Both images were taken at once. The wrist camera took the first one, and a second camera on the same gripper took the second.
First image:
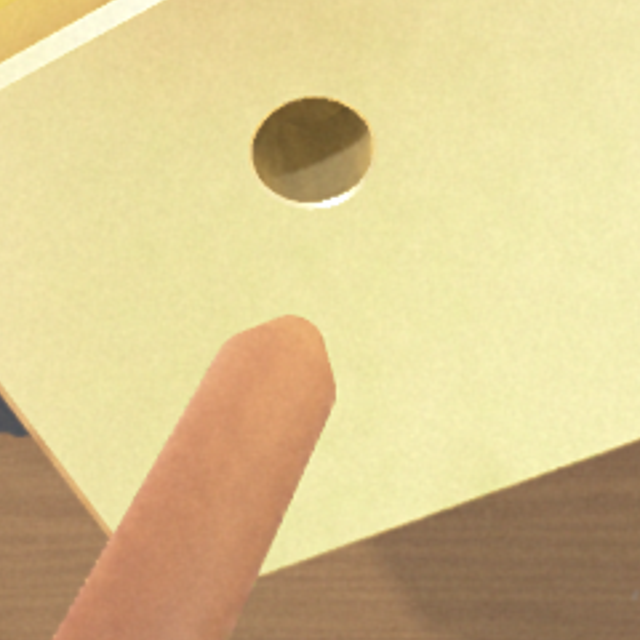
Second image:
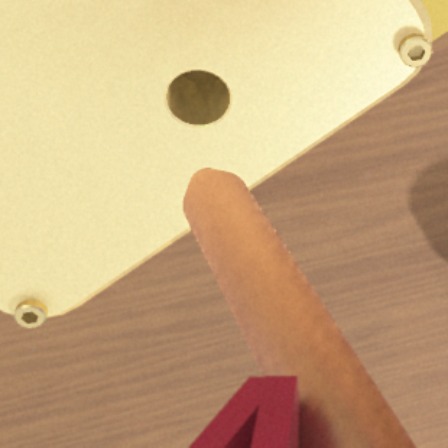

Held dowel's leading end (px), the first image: [294, 340]
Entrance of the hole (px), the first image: [312, 153]
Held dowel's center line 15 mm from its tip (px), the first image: [230, 466]
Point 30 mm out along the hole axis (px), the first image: [336, 350]
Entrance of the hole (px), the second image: [198, 99]
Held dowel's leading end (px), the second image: [205, 181]
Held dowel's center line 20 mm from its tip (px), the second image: [251, 262]
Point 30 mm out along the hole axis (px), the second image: [185, 205]
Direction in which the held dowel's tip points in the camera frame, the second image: [-0.45, -0.39, 0.80]
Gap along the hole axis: 27.0 mm
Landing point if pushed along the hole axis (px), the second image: [213, 90]
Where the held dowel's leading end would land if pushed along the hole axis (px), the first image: [280, 166]
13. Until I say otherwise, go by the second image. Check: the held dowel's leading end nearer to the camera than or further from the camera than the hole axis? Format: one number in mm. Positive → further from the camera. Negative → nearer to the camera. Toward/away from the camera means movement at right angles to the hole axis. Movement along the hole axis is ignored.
-1.9
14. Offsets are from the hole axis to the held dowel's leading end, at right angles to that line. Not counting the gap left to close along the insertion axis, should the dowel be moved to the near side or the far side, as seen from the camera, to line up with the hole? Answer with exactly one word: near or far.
far
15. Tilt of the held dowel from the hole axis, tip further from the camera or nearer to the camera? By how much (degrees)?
6 deg further
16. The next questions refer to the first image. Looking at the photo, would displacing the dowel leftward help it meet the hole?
No
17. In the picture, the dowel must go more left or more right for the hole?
More right
